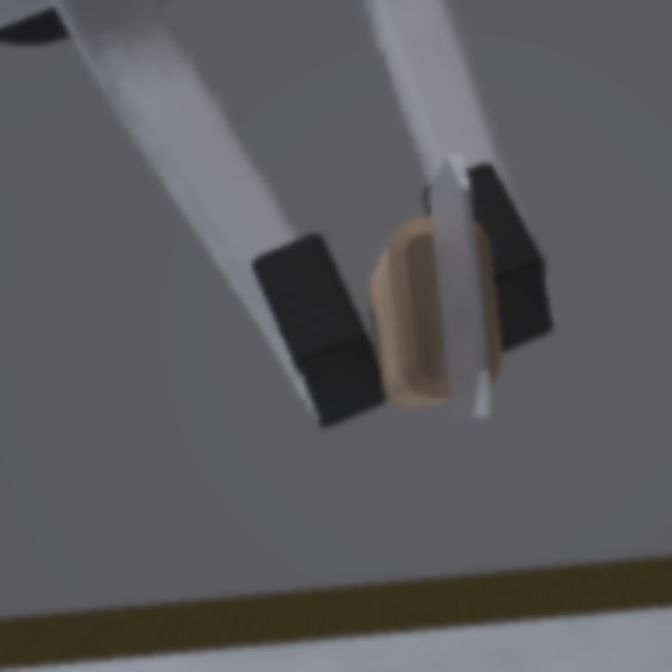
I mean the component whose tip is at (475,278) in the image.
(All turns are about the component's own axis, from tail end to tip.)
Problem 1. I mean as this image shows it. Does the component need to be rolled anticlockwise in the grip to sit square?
Yes
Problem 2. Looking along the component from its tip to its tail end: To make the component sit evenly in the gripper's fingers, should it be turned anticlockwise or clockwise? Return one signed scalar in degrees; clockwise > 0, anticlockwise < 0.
-17
